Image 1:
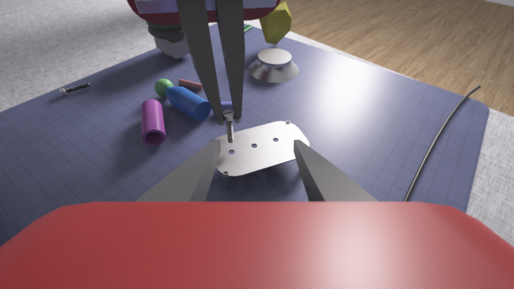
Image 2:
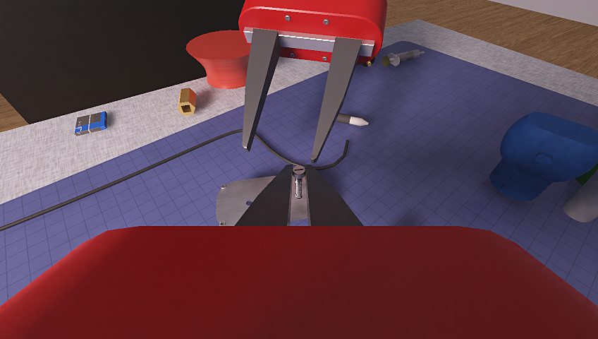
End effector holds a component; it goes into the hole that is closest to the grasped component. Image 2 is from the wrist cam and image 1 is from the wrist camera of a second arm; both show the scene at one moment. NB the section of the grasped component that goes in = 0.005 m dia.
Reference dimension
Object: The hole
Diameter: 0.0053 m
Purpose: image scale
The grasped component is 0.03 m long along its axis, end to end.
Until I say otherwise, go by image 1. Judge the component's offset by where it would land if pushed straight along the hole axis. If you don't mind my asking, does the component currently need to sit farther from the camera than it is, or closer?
closer
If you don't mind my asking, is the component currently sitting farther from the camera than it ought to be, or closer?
farther
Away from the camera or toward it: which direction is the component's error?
Away from the camera.
